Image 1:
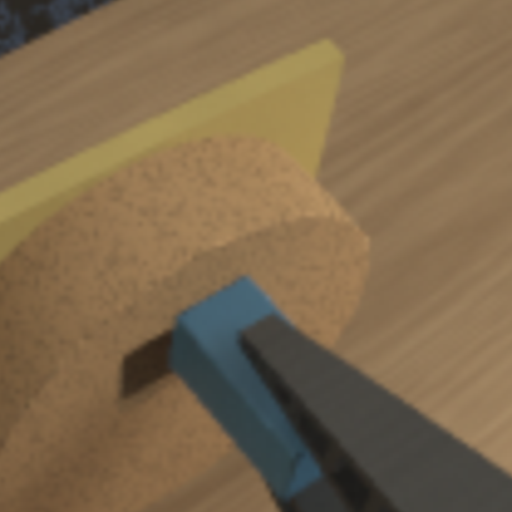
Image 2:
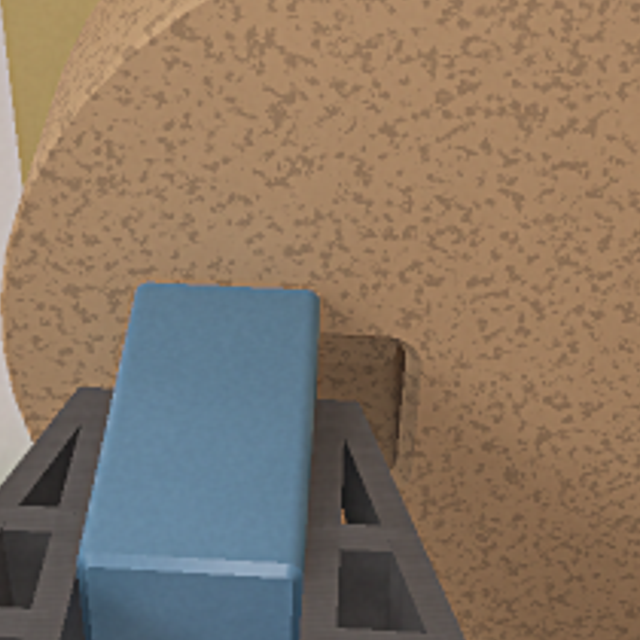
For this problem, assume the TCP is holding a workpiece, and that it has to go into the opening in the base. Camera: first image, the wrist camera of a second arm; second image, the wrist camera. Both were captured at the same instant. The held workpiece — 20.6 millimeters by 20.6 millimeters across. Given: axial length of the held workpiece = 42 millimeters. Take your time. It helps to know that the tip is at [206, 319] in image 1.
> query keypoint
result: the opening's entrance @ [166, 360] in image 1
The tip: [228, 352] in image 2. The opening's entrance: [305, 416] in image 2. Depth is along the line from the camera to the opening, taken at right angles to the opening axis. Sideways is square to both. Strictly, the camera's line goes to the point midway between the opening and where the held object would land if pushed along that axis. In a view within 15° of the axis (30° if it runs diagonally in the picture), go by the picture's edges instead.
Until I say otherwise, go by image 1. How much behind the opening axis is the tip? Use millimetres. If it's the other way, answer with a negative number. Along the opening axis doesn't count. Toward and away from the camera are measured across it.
-4.3
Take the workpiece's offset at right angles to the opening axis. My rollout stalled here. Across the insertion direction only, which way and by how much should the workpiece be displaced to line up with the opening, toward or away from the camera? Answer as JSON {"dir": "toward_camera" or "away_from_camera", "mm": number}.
{"dir": "away_from_camera", "mm": 4.3}
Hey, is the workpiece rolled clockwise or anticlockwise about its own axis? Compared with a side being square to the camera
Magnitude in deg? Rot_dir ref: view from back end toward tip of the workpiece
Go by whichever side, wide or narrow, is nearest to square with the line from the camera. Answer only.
clockwise, 25.5°
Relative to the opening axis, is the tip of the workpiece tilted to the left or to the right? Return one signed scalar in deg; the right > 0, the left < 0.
-0.9
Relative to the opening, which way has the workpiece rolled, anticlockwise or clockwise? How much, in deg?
0.0°
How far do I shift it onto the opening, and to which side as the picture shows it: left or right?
12.7 mm to the left
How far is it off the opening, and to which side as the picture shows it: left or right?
12.7 mm to the right
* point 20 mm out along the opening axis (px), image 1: [219, 425]
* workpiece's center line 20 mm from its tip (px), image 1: [262, 383]
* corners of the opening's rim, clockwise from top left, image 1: [126, 357], [211, 309], [202, 363], [123, 409]
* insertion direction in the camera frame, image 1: [-0.57, -0.74, 0.34]
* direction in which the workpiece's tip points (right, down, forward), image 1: [-0.59, -0.74, 0.34]
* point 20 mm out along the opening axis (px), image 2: [297, 543]
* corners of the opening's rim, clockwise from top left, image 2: [209, 340], [407, 349], [394, 487], [212, 477]
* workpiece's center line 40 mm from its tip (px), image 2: [192, 625]
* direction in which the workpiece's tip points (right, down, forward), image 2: [0.08, -0.64, 0.77]
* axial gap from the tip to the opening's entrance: 0.3 mm
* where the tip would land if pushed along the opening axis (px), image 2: [229, 350]
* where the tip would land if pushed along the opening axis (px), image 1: [205, 318]
